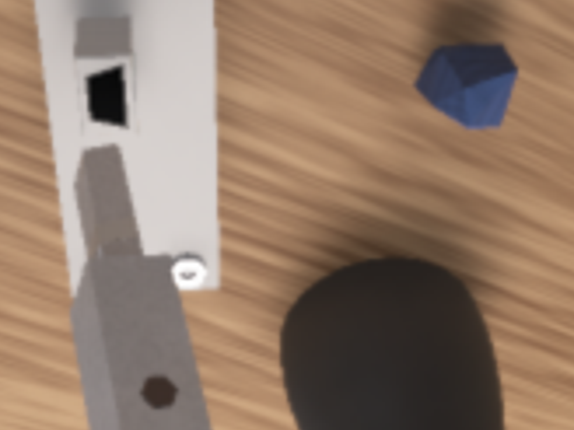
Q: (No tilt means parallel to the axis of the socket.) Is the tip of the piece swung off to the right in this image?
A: No.

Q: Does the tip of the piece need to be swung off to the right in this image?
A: Yes.

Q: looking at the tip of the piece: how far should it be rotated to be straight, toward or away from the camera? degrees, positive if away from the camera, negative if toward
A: +18°

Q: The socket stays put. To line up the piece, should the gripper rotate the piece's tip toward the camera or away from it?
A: Rotate the tip 18° away from the camera.

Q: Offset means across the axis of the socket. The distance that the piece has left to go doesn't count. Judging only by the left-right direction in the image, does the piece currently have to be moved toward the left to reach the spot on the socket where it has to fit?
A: No

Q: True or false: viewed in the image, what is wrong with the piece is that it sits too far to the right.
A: False

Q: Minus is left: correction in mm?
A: 1.6 mm

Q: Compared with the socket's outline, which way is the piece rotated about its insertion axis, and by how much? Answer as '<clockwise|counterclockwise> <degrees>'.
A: clockwise 14

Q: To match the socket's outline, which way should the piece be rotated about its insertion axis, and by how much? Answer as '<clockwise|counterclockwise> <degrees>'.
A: counterclockwise 14
